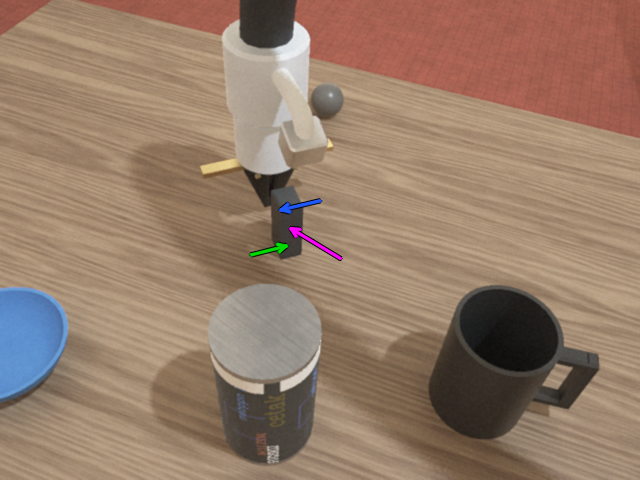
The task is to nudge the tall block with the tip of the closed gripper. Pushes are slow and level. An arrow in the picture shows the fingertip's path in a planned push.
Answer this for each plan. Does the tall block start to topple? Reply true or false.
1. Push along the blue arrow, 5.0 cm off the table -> true
